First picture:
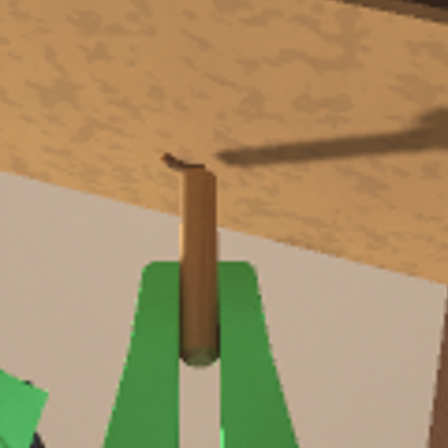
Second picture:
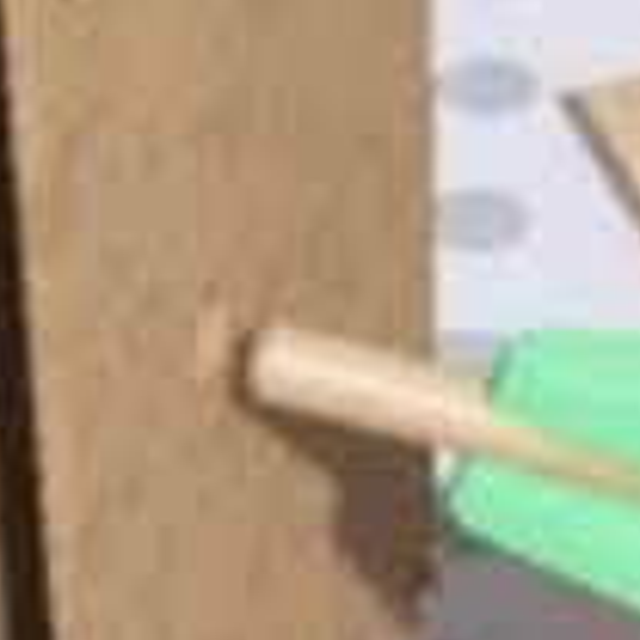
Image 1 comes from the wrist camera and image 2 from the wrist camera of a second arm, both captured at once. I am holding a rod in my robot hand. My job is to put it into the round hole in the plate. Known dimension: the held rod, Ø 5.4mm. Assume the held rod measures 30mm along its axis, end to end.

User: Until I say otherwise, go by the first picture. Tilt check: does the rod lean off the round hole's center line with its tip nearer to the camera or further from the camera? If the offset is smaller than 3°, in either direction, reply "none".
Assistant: Further

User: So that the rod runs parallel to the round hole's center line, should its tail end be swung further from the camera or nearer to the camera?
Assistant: Further

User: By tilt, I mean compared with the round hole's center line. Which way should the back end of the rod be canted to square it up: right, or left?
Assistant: It should be canted left.

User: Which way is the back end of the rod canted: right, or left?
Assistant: It's canted right.

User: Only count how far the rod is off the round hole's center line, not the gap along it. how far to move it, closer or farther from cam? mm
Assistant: farther, 2.9 mm

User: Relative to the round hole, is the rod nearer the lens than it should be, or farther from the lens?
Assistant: Nearer

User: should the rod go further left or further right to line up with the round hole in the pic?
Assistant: further left

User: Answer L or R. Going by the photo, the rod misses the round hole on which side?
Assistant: R

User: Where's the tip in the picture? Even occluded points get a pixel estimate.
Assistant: (198, 174)

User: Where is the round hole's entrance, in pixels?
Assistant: (184, 164)

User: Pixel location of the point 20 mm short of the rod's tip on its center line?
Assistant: (199, 293)

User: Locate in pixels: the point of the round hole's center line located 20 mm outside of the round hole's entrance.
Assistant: (146, 285)

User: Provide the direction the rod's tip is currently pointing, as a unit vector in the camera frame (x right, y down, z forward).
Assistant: [0.00, -0.80, 0.60]

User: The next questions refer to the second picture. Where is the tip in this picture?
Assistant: (249, 356)

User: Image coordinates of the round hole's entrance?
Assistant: (205, 340)

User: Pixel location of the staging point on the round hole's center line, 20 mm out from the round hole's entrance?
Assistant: (502, 399)

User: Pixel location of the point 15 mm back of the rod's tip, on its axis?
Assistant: (469, 414)

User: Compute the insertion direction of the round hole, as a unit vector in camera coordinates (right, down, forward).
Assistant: [-0.93, -0.18, 0.33]

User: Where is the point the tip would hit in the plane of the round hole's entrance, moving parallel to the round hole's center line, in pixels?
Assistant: (219, 350)

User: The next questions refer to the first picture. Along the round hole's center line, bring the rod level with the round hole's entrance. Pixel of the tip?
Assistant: (202, 162)

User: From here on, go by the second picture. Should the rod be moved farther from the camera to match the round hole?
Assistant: No
